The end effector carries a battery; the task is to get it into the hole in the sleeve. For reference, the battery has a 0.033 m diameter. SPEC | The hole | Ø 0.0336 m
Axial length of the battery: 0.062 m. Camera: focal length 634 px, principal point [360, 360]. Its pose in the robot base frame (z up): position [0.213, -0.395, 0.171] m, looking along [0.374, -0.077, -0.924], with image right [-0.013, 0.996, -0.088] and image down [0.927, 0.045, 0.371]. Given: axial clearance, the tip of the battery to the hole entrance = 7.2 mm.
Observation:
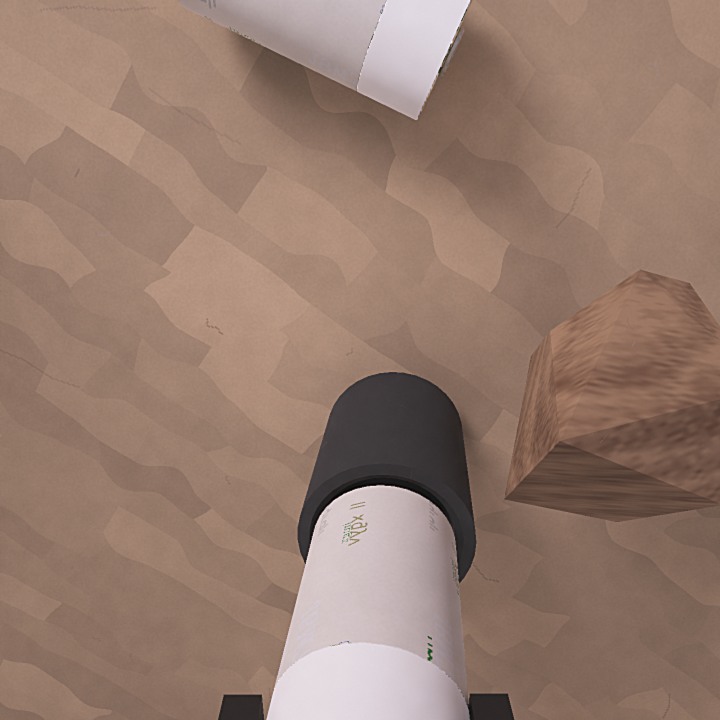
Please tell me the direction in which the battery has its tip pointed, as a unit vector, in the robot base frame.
[0.01, 0.00, -1.00]
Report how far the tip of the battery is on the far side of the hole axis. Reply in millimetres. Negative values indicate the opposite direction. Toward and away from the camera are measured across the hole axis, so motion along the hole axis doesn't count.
-4.3
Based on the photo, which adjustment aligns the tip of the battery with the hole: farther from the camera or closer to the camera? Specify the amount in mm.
Farther, 4.3 mm
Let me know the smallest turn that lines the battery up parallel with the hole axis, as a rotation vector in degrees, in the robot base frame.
[0, 0, 0]
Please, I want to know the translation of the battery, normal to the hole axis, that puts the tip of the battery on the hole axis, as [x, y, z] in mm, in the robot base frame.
[4.3, 0.2, 0.0]
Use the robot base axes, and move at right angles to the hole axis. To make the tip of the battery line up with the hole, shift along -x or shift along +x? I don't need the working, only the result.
+x
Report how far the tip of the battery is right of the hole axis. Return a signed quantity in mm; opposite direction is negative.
-0.4
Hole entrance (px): [385, 541]
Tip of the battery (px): [383, 545]
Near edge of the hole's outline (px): [390, 482]
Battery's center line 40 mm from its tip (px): [371, 693]
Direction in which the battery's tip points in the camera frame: [0.09, -0.37, 0.93]
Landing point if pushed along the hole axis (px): [385, 526]
